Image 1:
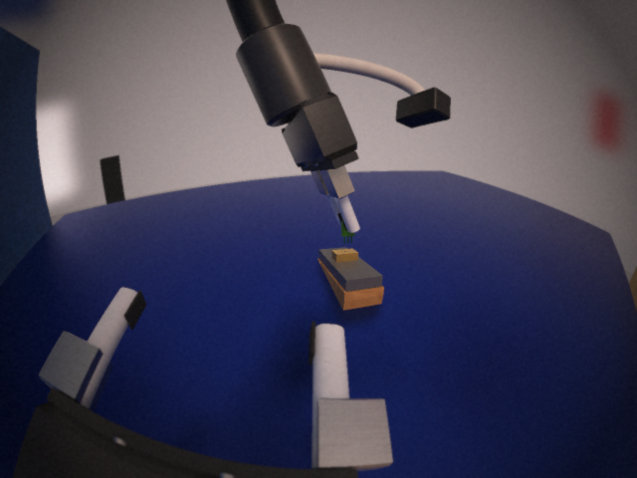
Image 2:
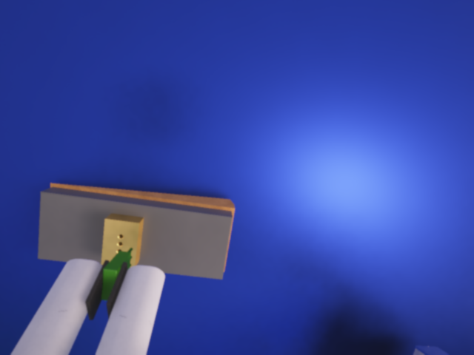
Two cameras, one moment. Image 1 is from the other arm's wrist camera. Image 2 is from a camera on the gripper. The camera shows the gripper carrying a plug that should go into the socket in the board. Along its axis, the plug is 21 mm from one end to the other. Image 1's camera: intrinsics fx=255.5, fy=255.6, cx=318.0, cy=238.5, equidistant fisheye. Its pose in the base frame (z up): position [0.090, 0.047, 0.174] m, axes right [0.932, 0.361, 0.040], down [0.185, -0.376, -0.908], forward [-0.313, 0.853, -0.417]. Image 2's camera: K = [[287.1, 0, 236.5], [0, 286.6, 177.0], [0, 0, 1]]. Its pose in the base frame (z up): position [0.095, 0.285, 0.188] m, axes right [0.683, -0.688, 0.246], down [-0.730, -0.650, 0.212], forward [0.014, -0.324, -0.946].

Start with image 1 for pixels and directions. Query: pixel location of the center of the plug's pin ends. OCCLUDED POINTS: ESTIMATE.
(347, 243)
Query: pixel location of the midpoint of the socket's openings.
(344, 251)
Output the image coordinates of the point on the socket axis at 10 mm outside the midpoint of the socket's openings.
(345, 241)
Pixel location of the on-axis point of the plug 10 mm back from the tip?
(348, 232)
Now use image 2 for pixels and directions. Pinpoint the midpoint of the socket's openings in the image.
(120, 244)
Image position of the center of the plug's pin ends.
(130, 257)
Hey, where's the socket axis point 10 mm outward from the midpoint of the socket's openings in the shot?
(111, 254)
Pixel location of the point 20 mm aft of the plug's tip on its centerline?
(110, 283)
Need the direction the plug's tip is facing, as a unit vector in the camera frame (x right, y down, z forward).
[-0.02, -0.18, 0.98]
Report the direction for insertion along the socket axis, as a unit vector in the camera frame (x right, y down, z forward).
[-0.06, -0.19, 0.98]
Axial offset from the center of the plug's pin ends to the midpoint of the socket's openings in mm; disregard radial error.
10 mm
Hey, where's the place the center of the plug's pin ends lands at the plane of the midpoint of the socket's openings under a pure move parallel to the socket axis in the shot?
(137, 246)
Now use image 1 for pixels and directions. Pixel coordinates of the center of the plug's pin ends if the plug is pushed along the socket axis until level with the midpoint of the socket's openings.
(347, 253)
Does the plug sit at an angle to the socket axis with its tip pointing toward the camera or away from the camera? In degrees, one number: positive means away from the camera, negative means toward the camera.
-2
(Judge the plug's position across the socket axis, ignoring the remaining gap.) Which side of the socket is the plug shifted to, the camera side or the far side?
The camera side, 7 mm.
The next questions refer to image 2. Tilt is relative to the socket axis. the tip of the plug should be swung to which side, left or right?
left
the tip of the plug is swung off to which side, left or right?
right
